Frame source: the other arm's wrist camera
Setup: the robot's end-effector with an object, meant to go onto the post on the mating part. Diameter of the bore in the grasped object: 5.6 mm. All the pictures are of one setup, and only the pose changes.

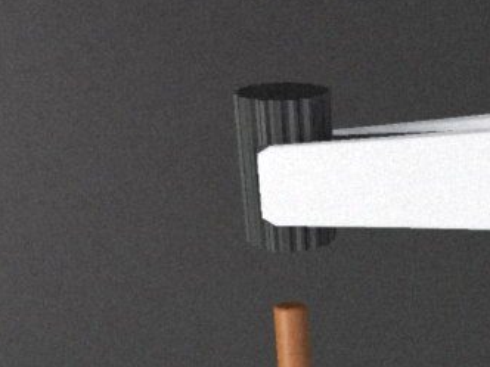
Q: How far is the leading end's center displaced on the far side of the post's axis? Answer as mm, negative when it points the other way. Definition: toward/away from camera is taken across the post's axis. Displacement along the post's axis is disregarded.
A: 3.9

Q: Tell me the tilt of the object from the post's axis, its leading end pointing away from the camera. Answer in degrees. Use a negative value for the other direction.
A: 9

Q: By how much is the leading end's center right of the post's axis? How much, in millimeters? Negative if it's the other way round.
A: 0.9

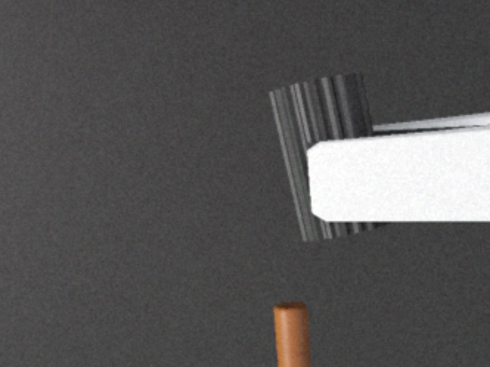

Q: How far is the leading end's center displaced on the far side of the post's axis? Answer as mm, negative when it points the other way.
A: 0.9

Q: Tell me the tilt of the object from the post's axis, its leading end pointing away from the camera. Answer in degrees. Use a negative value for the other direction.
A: -5

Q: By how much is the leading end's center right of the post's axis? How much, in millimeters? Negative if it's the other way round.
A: 9.7

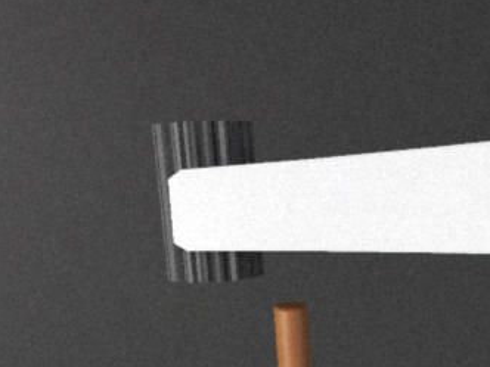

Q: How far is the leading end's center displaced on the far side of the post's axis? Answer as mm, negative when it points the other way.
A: -2.8

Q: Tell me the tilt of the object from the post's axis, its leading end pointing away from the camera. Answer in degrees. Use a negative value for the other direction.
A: -6

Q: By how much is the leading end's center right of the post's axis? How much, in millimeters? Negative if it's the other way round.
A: -11.0

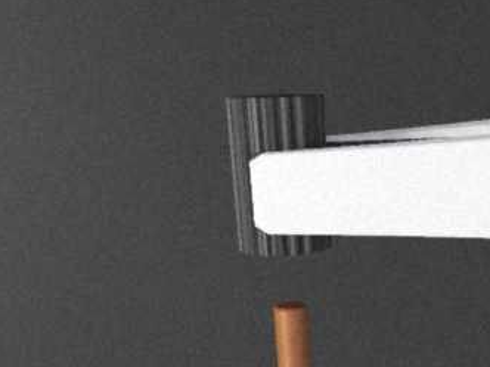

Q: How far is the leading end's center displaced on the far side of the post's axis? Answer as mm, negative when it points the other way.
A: 0.0

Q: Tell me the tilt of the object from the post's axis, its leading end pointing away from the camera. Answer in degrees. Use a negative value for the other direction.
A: 0

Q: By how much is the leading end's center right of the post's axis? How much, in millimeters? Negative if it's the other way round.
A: -0.1

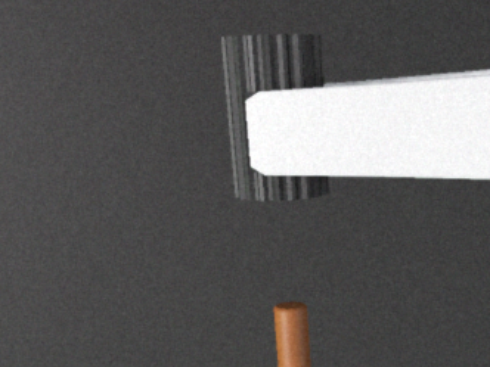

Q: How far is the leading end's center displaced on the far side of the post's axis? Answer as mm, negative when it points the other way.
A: 0.0

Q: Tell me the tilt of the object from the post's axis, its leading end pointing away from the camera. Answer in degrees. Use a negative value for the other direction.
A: 0

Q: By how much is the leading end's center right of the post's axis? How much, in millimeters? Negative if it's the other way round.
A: 0.0

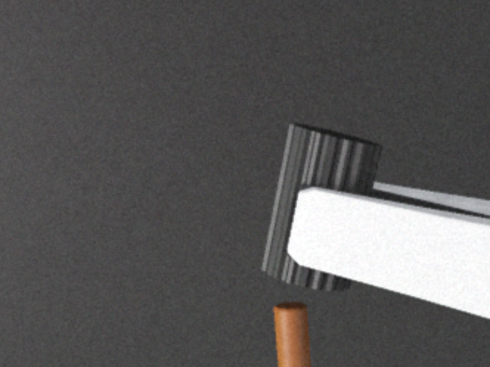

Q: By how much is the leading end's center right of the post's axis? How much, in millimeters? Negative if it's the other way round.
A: 2.8
